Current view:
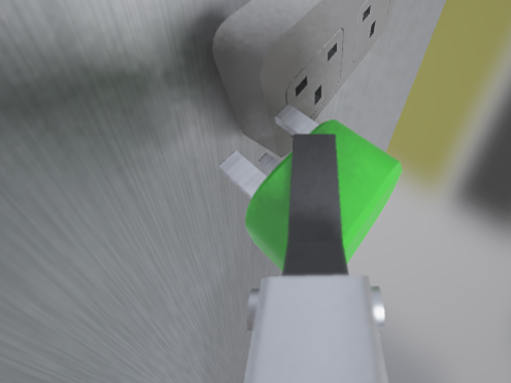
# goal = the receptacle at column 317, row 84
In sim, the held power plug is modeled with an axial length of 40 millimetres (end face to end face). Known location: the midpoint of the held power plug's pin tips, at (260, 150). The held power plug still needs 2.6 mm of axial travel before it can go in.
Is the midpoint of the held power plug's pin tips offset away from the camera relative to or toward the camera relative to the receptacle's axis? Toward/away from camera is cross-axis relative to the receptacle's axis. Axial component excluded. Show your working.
Leading end at (260, 150), receptacle at (317, 84)
Gap along the axis ≈ 2.6 mm
Pushed straight in, it lands at (254, 146)
Its miss has a component of 24.4 px toward the camera
Scale that way ≈ 1.06 px/mm
Offset = 24.4 / 1.06 = 23.0 mm
Final answer: toward

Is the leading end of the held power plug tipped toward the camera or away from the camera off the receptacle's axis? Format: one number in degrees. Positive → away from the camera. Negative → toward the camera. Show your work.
Leading end at (260, 150)
30 mm back along its center line: (332, 209)
If it were straight, that would be at (339, 200)
The difference has a component of 1.3 px toward the camera
At about 0.78 px/mm, that's 1.3 / 0.78 = 1.7 mm
Its back end leans asin(1.7 / 30) = 3° that way, so its leading end points away from the camera
Final answer: +3

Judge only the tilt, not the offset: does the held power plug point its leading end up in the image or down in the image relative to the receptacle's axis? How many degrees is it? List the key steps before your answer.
Leading end at (260, 150)
30 mm back along its center line: (332, 209)
If it were straight, that would be at (339, 200)
The difference has a component of 10.1 px down in the image
At about 3.54 px/mm, that's 10.1 / 3.54 = 2.9 mm
Its back end leans asin(2.9 / 30) = 6° that way, so its leading end points up in the image
Final answer: up, 6 degrees

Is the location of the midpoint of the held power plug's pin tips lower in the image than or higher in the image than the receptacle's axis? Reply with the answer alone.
lower
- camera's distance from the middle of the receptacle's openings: 12.6 cm
